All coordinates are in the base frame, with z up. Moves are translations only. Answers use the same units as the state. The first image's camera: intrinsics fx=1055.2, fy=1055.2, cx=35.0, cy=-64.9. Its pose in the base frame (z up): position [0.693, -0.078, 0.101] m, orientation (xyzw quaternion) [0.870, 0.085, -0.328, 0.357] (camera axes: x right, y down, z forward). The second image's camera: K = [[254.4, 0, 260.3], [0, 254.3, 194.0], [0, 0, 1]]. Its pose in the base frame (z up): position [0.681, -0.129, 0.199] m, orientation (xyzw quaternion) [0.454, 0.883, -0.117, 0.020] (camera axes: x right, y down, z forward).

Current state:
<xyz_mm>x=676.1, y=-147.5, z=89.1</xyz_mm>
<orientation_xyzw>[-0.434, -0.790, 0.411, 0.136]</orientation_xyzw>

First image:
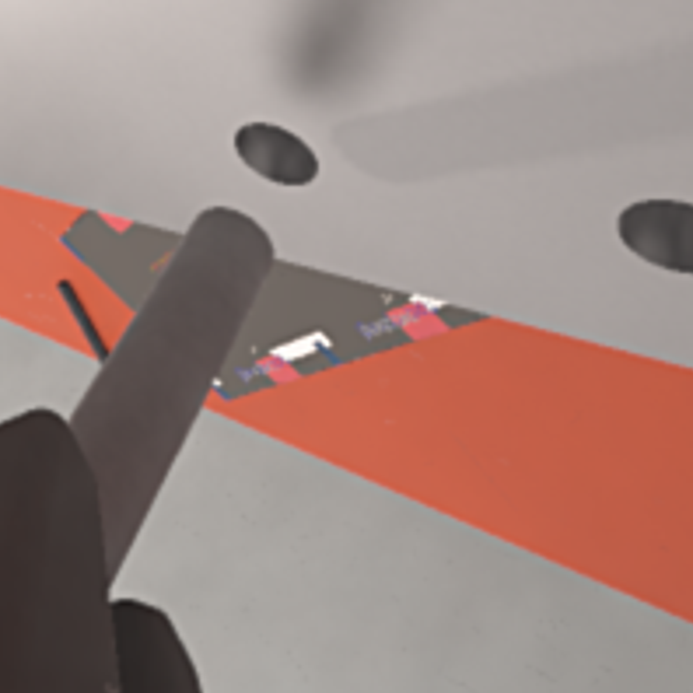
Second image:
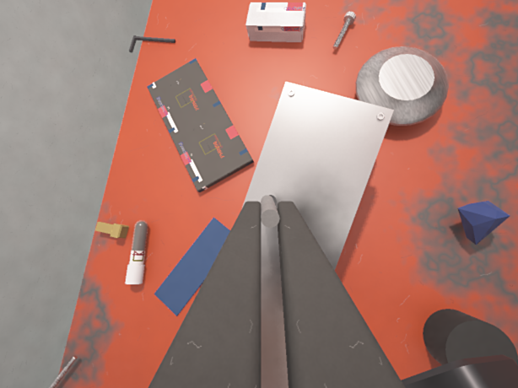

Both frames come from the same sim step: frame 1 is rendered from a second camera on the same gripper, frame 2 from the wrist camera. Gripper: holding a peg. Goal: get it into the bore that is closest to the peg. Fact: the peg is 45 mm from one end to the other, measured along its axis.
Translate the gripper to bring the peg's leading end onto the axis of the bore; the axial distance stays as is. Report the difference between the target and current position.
x=0.0, y=0.0, z=0.0
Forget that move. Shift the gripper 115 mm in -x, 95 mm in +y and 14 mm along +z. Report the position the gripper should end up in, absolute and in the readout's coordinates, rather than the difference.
x=561.1, y=-52.5, z=103.1
